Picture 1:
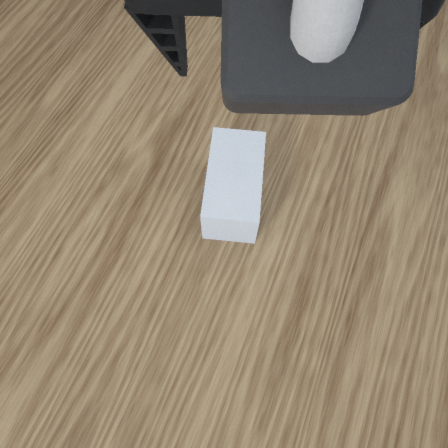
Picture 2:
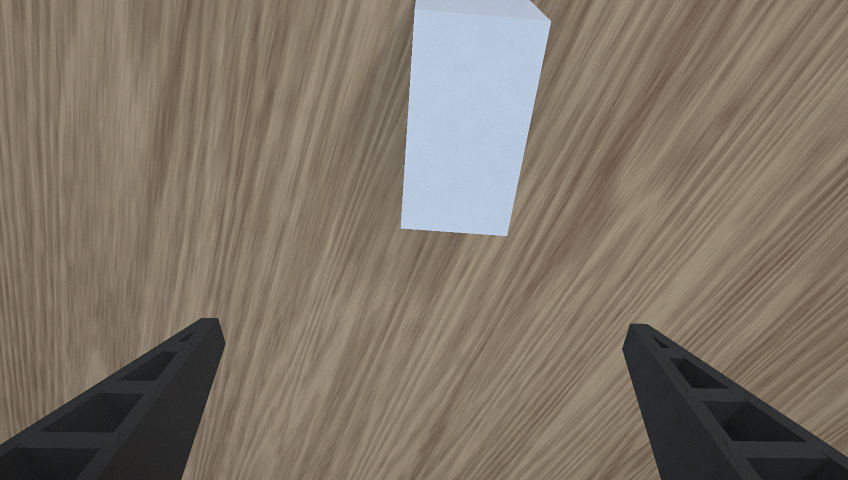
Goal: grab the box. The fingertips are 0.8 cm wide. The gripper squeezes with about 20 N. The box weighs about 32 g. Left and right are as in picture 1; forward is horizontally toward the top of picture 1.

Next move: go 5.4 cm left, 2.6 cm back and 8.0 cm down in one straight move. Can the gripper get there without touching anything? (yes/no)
yes
